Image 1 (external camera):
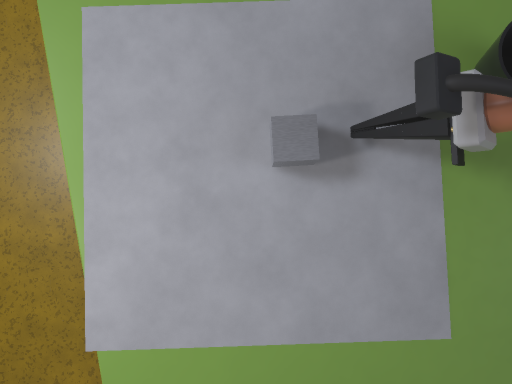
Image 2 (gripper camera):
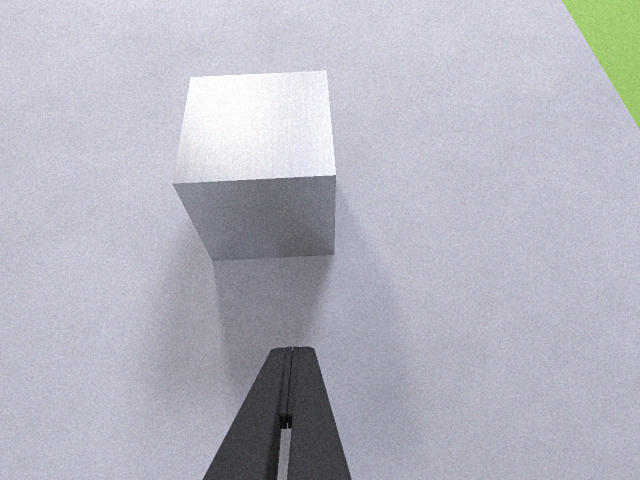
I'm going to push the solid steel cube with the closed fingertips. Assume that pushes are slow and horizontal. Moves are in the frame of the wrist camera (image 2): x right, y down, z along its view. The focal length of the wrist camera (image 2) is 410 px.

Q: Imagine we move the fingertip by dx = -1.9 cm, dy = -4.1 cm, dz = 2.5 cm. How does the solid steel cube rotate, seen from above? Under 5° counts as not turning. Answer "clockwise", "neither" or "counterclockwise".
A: clockwise
